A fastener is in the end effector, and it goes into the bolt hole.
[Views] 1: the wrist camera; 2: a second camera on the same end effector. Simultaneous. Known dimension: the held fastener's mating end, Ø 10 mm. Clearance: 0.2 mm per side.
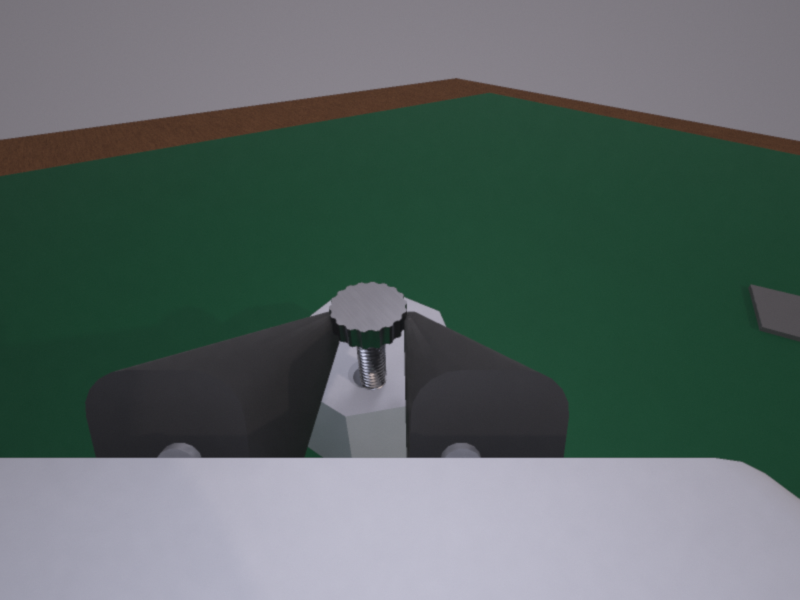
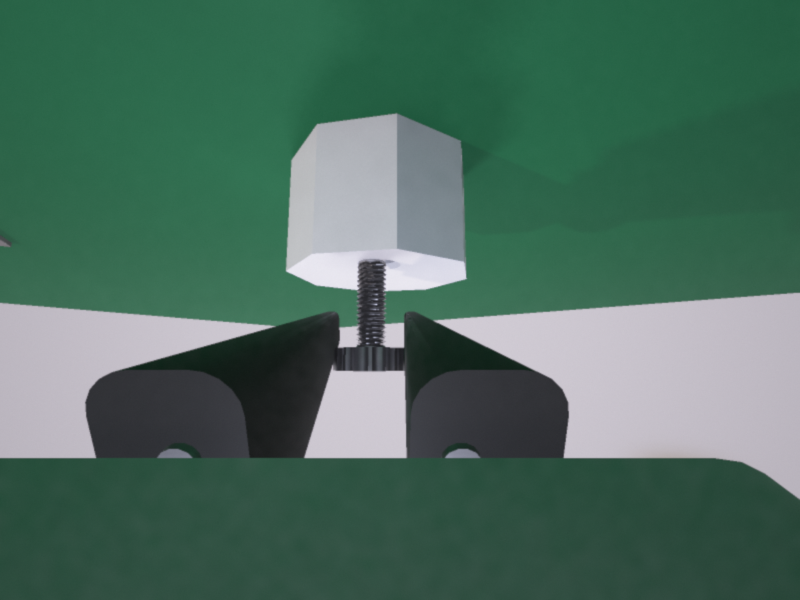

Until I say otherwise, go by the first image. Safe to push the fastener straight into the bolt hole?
No. Move the fastener 2.2 mm to the left and 3.8 mm away from the viewer. Then guide it straight in.

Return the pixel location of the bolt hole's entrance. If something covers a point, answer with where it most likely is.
(366, 373)

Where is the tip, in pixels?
(373, 380)

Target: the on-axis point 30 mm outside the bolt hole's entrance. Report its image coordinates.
(361, 312)

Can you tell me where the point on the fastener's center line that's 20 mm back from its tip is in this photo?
(370, 341)

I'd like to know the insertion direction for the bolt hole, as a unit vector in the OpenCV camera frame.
[0.00, 0.78, 0.62]

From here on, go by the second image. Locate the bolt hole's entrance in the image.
(380, 264)

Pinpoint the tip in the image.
(371, 262)

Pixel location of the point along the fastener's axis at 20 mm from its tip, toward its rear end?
(371, 321)

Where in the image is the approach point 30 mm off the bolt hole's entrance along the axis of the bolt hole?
(379, 352)

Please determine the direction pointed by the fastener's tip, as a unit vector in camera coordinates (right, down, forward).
[0.00, -0.99, 0.16]

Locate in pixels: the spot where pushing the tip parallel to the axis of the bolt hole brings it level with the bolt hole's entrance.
(372, 262)

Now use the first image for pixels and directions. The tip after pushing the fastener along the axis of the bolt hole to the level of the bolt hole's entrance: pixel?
(373, 380)
